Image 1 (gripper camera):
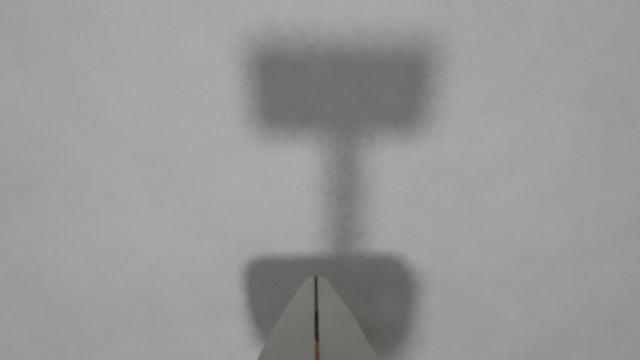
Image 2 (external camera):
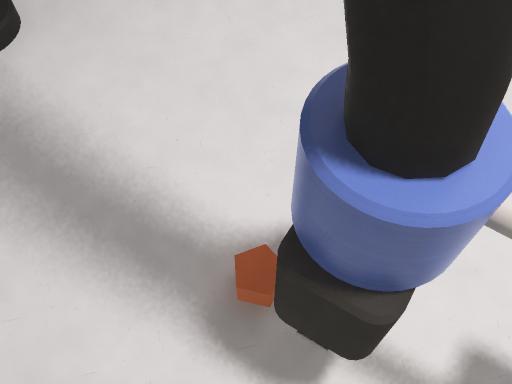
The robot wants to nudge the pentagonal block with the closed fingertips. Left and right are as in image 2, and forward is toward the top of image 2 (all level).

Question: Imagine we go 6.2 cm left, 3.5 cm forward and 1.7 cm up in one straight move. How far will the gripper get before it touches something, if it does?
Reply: About 3.0 cm
